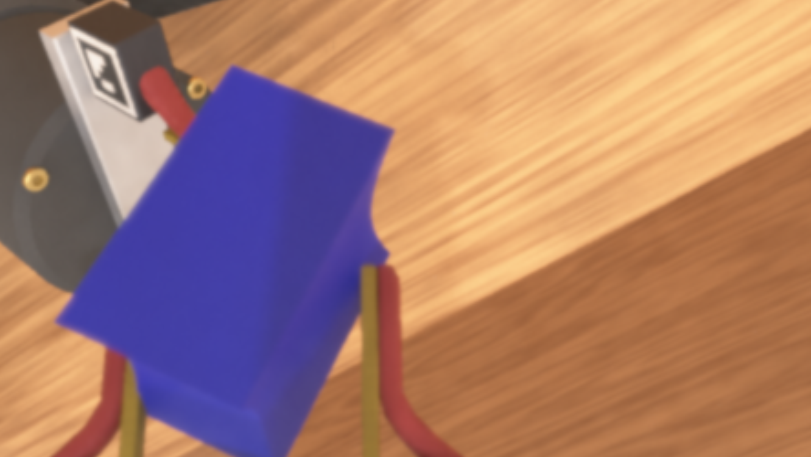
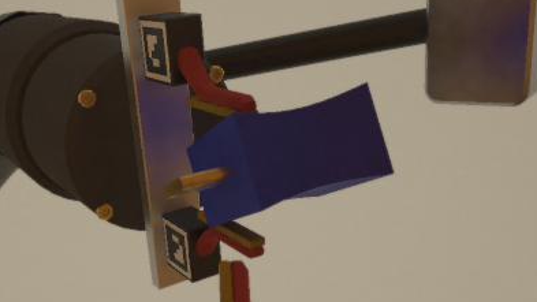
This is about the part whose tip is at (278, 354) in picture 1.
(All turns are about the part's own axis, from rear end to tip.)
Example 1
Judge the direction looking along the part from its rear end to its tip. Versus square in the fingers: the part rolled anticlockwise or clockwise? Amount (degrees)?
26° clockwise
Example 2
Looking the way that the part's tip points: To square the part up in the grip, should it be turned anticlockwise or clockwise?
Anticlockwise
